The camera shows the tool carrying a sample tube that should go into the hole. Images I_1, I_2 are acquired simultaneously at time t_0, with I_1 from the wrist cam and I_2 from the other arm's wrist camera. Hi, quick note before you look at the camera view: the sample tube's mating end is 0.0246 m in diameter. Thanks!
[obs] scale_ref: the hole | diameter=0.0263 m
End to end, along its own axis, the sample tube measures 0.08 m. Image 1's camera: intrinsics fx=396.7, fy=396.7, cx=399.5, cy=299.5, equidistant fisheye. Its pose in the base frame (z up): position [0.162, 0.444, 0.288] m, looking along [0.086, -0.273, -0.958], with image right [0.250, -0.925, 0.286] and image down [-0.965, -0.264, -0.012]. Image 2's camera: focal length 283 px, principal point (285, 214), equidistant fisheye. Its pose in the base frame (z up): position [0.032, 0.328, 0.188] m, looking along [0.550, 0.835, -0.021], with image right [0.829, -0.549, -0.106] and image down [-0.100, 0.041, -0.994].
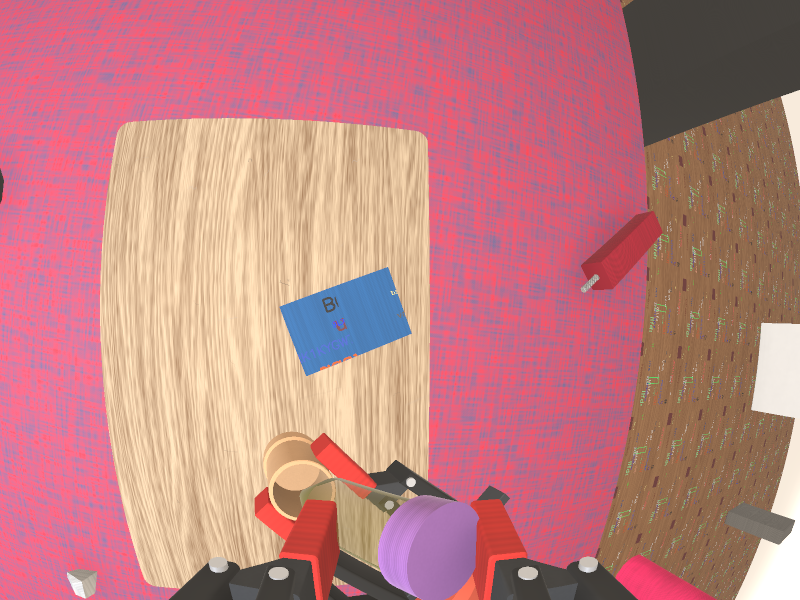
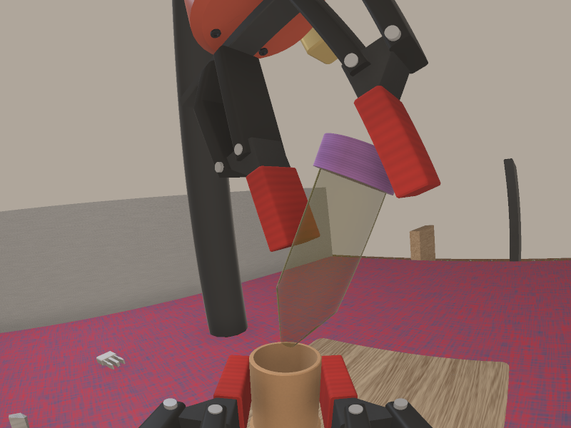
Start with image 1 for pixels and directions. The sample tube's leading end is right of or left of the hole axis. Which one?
Right

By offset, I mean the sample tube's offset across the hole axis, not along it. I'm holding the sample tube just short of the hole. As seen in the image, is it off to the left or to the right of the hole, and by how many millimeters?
To the right, 0.8 mm

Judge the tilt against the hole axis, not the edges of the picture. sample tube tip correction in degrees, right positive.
22
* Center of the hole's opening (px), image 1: (302, 491)
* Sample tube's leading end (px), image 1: (306, 495)
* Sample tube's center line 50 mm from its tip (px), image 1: (379, 528)
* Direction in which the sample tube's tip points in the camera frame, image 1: [-0.65, 0.18, 0.74]
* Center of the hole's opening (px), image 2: (285, 356)
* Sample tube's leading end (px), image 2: (287, 342)
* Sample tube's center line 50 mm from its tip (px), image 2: (335, 229)
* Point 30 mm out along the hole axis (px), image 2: (285, 288)
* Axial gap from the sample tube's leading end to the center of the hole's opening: 6.6 mm
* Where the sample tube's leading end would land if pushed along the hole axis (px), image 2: (287, 356)
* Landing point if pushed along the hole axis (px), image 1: (304, 490)

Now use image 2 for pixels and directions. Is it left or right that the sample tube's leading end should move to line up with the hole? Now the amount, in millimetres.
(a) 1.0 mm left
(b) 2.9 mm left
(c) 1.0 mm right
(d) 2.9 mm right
a
